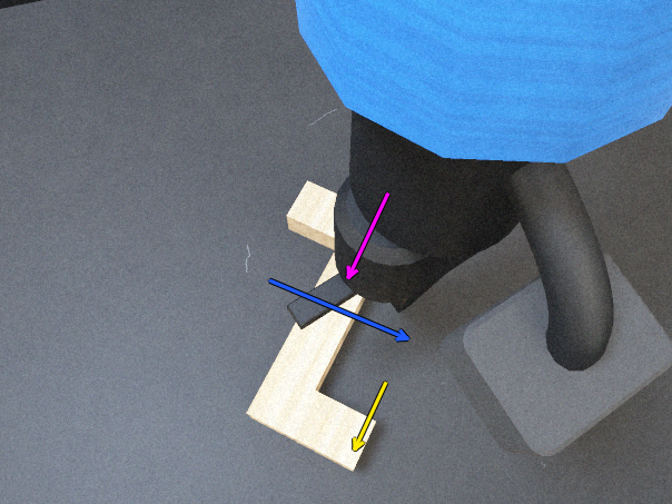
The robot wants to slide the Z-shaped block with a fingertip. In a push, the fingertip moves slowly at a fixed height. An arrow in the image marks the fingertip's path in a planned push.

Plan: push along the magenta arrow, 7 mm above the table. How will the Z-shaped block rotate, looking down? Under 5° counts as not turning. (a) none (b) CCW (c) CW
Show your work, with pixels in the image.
The push goes from (387, 194) to (348, 277).
In the image, it goes mostly down.
The center of mass is at (328, 316).
The push's line passes through the center of mass.
Pushing down, through the center of mass, slides it with almost no turn.
Answer: a
